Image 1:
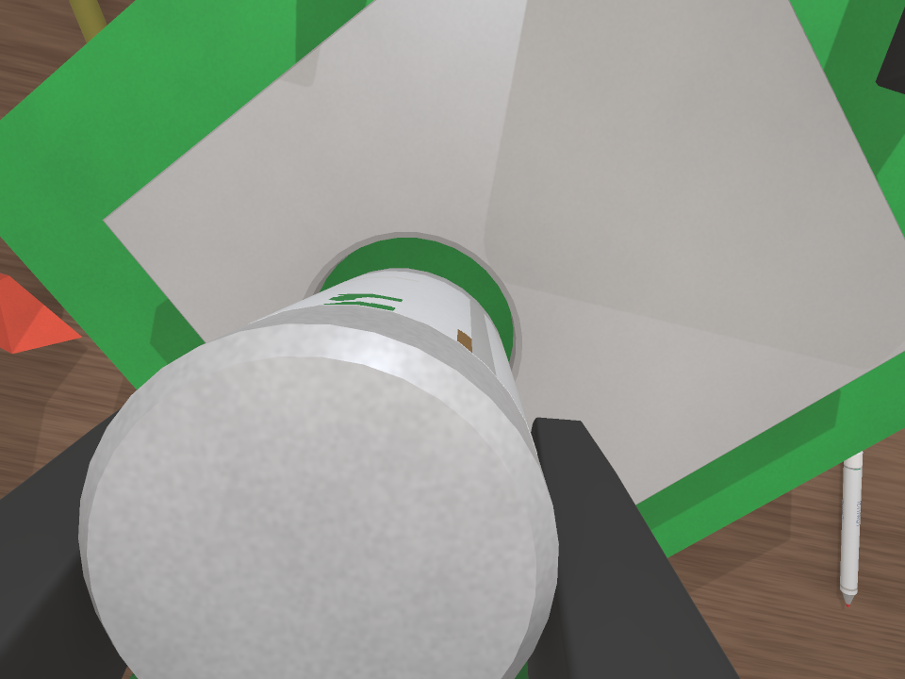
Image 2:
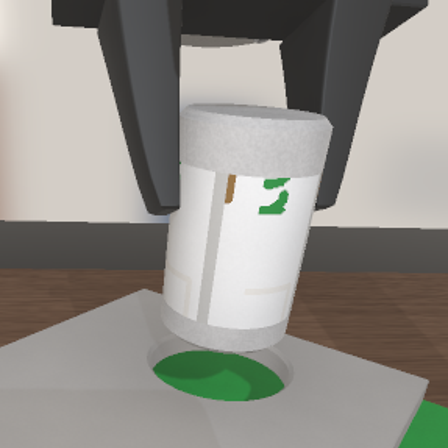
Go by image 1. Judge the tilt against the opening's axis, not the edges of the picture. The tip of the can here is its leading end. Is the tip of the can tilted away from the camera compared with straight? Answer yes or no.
yes
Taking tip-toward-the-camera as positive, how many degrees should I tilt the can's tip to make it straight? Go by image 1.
4 degrees
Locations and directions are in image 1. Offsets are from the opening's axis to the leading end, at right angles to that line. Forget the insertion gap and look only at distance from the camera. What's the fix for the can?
Move it toward the camera.
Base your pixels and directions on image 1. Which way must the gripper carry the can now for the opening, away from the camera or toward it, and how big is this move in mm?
Toward the camera, 1.2 mm.
